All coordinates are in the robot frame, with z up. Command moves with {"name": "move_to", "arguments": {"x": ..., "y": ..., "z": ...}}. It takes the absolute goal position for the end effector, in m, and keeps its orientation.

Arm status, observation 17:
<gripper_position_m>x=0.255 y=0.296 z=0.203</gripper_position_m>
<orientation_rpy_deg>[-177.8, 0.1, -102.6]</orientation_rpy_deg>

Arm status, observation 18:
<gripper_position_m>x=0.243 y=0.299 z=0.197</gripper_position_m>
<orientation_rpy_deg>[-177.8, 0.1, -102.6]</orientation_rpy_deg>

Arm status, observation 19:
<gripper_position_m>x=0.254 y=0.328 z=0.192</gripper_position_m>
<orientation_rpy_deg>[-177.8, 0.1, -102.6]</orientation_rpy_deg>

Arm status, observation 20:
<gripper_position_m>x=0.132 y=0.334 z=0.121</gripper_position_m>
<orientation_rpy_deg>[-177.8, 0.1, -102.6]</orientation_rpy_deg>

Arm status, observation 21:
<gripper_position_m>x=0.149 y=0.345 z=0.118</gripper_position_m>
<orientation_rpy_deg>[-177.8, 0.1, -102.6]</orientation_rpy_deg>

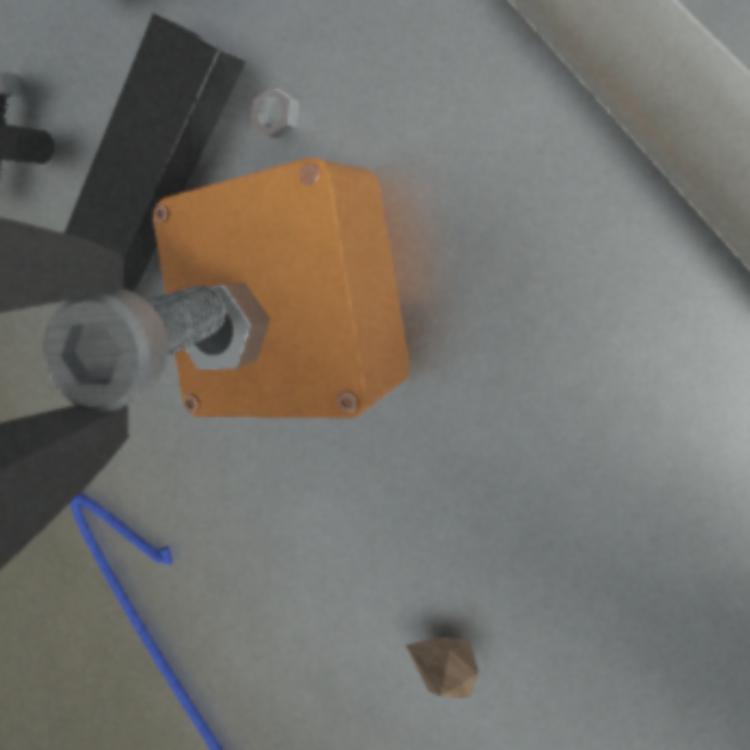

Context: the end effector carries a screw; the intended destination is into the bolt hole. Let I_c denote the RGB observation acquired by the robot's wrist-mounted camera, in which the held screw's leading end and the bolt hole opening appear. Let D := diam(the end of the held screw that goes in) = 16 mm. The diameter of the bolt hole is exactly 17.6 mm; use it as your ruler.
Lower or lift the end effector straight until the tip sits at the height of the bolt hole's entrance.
{"name": "move_to", "arguments": {"x": 0.149, "y": 0.345, "z": 0.115}}

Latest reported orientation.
[-177.8, 0.1, -102.6]

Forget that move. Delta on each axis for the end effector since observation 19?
x=-0.105 y=0.017 z=-0.074
